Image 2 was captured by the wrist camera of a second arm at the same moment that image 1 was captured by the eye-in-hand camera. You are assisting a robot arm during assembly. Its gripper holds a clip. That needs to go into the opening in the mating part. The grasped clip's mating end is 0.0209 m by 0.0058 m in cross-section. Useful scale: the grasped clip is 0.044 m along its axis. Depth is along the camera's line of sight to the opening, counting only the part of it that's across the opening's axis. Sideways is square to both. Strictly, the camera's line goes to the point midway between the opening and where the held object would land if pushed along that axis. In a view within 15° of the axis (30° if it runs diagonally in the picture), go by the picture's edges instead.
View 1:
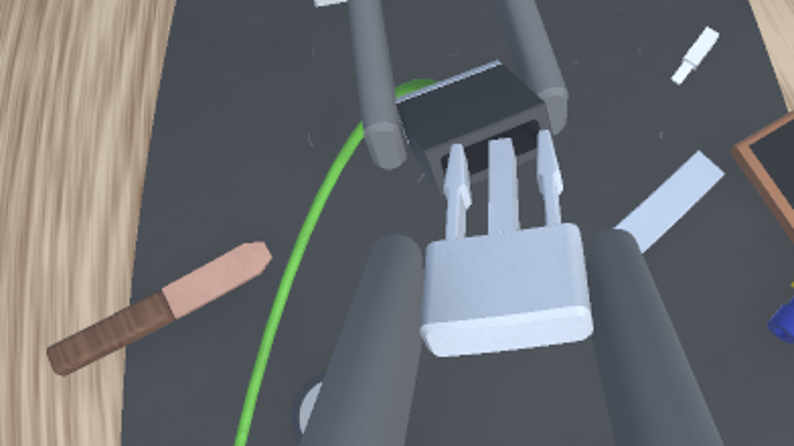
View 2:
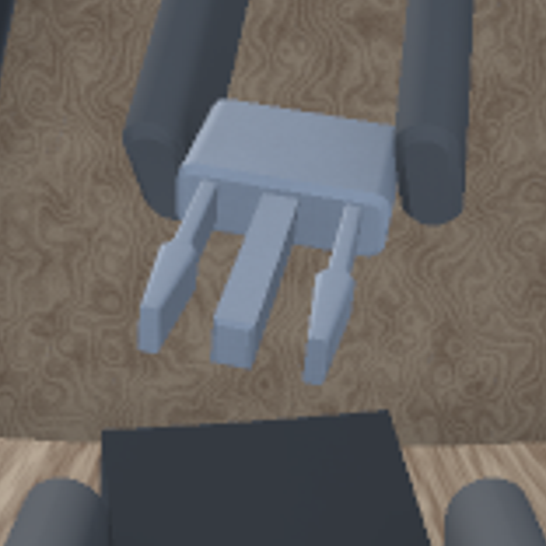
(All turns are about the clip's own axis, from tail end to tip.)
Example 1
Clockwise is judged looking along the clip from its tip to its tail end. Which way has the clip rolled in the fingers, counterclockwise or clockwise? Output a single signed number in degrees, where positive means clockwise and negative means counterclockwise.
+10

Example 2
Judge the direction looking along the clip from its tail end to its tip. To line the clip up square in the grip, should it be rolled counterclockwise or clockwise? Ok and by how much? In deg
clockwise, 10°

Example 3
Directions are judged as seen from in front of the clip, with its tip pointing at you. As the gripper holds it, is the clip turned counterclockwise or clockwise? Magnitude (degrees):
clockwise, 10°

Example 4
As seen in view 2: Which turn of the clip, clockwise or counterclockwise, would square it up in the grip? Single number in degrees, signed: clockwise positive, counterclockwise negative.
-10
